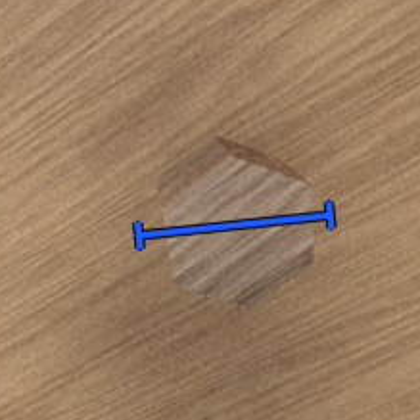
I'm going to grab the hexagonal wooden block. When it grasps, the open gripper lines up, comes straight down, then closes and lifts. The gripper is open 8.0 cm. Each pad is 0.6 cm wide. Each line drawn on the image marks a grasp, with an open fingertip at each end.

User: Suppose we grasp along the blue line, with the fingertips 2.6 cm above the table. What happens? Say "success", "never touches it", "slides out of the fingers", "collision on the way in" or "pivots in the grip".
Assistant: success
